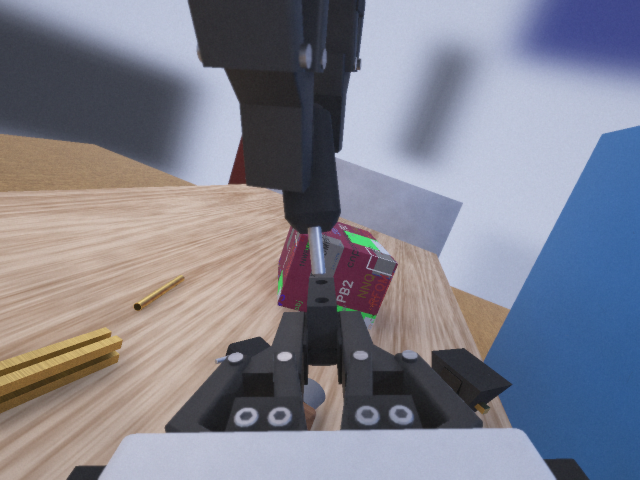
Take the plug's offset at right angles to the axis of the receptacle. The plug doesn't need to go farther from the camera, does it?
Yes, it does.

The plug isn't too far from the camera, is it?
No, it isn't.

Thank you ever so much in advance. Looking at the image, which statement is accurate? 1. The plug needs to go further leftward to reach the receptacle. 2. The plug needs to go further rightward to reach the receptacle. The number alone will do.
2

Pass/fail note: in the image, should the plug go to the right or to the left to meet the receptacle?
To the right

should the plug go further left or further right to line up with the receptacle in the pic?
further right

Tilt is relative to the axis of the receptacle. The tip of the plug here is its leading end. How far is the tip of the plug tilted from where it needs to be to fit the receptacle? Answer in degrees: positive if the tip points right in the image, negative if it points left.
+4.9°

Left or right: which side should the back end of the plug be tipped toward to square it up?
Right

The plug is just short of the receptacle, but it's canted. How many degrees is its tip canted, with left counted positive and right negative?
-4.9°

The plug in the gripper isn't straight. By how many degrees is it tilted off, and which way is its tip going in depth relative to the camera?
17.6°, tip toward the camera

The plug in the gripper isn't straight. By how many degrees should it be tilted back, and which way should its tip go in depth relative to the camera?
17.6°, tip away from the camera
